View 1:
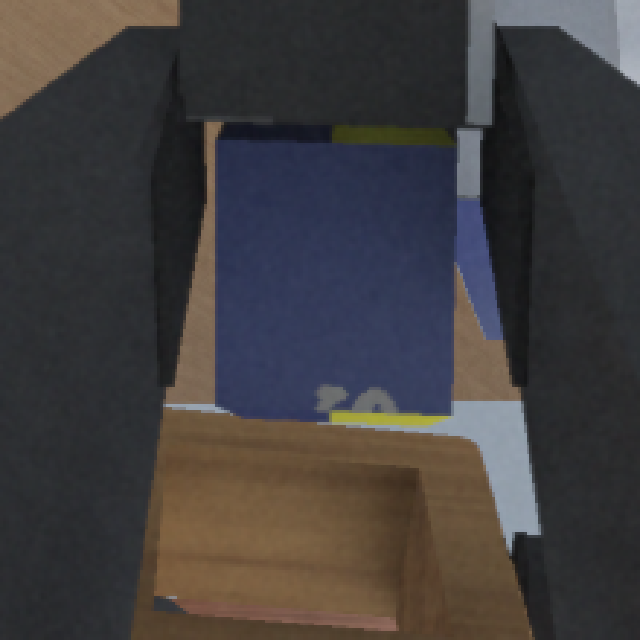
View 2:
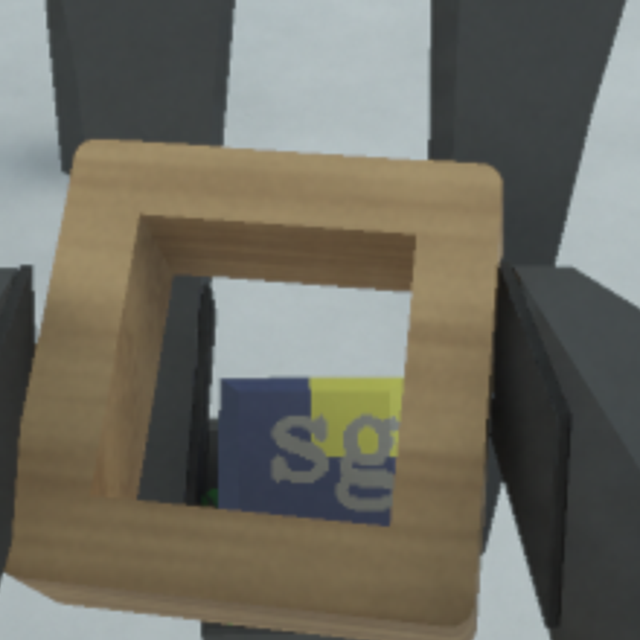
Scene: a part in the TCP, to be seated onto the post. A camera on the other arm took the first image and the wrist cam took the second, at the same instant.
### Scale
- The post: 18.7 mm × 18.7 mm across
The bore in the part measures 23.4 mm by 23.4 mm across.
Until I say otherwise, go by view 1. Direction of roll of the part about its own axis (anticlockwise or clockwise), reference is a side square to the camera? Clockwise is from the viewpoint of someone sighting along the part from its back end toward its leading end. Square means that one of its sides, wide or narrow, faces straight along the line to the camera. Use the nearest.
clockwise
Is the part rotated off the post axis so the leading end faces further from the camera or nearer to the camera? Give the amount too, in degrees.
1° nearer
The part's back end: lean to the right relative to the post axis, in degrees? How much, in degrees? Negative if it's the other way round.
-8
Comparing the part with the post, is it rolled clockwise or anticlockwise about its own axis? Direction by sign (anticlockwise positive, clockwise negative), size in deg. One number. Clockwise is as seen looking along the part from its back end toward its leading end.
-8
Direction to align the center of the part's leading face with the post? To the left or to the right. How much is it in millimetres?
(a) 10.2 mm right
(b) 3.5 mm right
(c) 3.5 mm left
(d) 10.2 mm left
b
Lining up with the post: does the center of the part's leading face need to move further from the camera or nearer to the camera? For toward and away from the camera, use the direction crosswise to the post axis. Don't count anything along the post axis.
further
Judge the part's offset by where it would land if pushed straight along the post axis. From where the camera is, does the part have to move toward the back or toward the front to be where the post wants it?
back
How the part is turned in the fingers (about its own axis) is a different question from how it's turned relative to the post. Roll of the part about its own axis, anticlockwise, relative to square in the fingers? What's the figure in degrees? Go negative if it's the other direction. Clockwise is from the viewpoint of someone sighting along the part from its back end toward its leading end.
-8
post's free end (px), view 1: (341,378)
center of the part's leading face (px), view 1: (299,532)
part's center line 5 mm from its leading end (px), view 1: (290,586)
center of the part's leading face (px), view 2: (281,409)
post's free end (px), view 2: (315,467)
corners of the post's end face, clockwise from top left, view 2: (239,391), (389,391), (395,546), (238,547)
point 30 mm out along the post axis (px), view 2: (326,379)
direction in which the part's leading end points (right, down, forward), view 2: [0.12, 0.45, 0.88]
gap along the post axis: 12.8 mm
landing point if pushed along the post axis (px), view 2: (280,444)
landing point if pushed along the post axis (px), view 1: (299,389)
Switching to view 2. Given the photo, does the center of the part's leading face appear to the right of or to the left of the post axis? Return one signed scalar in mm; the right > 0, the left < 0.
-3.3
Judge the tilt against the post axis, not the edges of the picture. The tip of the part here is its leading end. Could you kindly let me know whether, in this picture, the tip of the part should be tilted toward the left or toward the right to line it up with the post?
The tip should be tilted toward the left.
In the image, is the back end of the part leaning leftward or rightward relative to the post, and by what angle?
Leftward, 8°
